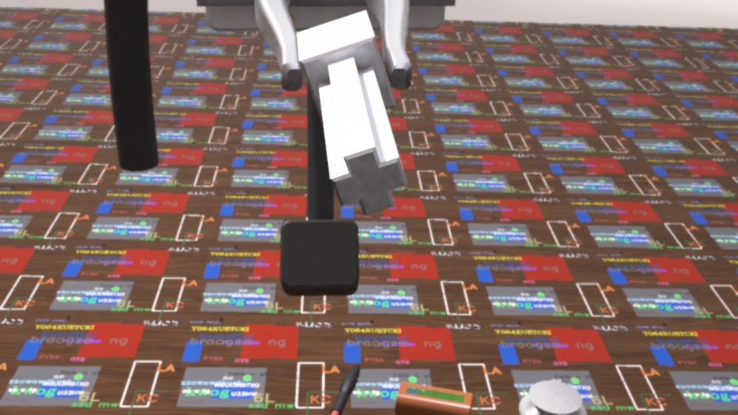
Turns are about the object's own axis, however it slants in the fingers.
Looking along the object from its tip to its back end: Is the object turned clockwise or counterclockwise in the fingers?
counterclockwise
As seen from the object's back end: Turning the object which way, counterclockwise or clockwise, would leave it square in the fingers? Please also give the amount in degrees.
counterclockwise, 18 degrees
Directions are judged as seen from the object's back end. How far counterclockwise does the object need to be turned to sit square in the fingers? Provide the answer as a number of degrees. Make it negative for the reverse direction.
18
